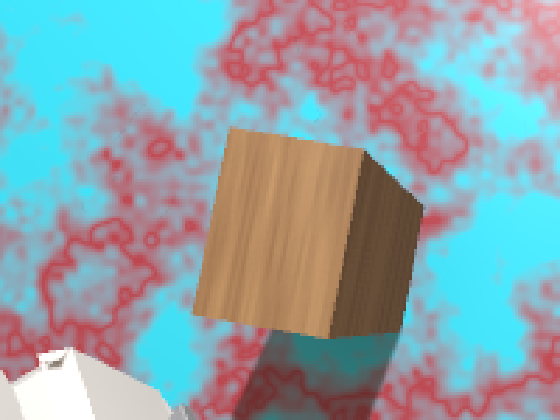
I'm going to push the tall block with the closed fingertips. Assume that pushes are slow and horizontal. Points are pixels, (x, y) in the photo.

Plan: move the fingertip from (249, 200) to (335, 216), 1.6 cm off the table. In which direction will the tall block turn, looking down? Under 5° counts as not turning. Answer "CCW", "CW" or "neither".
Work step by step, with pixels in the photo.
In the photo, it goes mostly right.
The center of mass is at (332, 249). Projected to the push's height, it's at (359, 258).
The push's line passes above the center of mass.
Pushing right, above the center of mass, turns it clockwise.
Answer: CW
